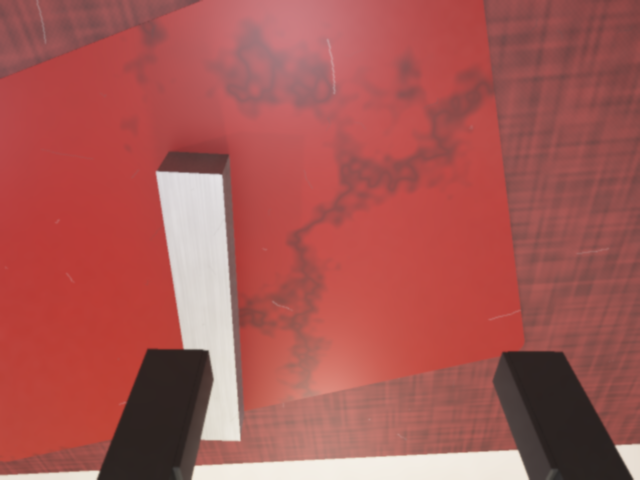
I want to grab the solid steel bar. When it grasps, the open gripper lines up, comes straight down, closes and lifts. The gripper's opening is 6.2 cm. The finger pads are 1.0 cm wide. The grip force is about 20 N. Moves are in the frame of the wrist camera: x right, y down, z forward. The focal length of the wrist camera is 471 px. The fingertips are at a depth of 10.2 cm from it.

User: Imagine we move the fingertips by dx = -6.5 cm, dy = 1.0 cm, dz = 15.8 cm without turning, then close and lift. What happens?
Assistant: It's held firmly, and lifts cleanly.

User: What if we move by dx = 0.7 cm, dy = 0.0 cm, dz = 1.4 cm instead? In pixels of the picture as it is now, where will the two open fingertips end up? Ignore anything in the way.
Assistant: (254, 349) and (505, 351)
